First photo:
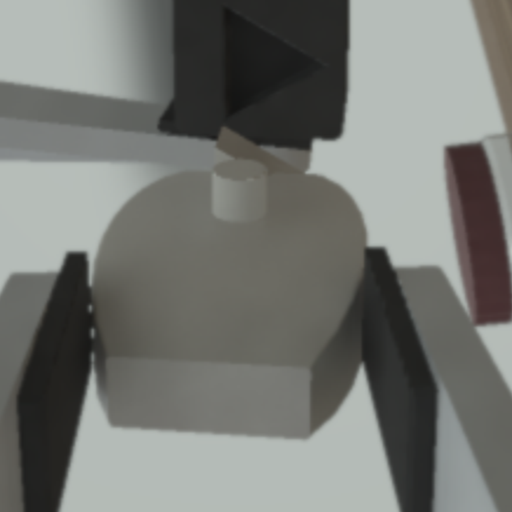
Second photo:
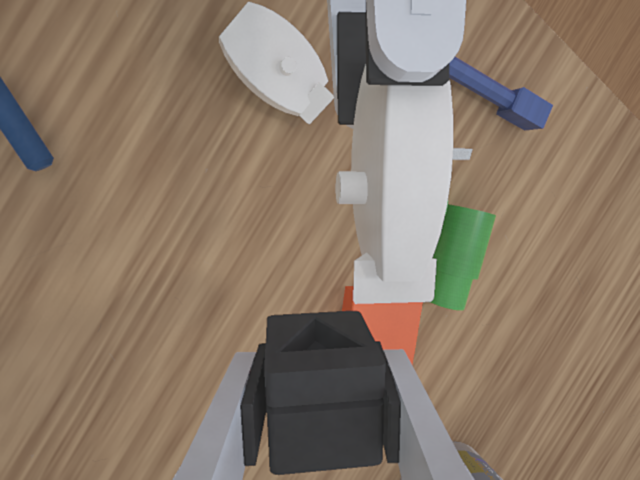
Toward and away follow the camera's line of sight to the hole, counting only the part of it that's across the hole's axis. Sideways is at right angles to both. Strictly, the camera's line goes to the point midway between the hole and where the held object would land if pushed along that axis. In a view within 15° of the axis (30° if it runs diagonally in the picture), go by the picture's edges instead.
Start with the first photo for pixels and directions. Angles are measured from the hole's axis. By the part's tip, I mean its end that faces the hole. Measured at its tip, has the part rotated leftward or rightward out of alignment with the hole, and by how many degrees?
Leftward, 2°
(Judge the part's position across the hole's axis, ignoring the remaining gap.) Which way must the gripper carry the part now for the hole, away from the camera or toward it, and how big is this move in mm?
Toward the camera, 14 mm.
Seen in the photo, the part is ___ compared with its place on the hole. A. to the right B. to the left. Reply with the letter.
A
